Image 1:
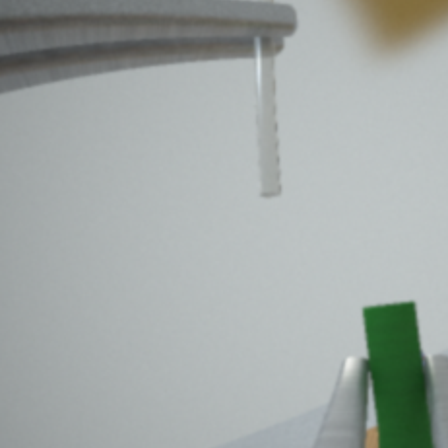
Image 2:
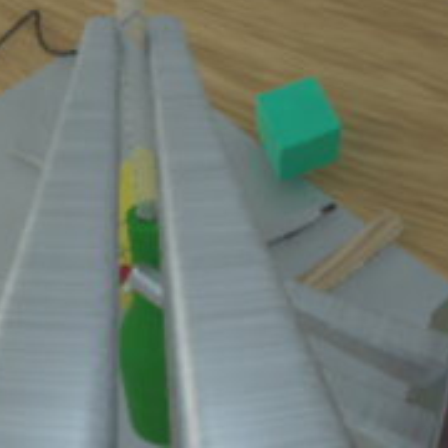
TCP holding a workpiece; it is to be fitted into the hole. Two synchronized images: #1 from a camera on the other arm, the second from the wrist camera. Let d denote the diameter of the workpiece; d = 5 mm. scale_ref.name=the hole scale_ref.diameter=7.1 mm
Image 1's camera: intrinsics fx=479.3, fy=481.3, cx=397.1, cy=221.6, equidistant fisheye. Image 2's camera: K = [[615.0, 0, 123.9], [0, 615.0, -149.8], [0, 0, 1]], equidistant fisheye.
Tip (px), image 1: (270, 194)
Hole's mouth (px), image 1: (388, 304)
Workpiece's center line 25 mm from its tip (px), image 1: (265, 93)
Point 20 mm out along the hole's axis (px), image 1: (379, 224)
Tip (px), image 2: (148, 212)
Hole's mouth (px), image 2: (149, 214)
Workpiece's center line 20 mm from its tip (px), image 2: (142, 143)
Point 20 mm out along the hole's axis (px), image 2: (144, 161)
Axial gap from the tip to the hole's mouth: 27.3 mm
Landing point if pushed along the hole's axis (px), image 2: (155, 287)
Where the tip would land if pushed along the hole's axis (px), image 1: (281, 316)

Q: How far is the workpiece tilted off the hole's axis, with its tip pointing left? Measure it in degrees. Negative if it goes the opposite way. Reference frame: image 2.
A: 0.2

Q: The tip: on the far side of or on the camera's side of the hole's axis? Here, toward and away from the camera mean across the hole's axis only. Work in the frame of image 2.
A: Camera's side
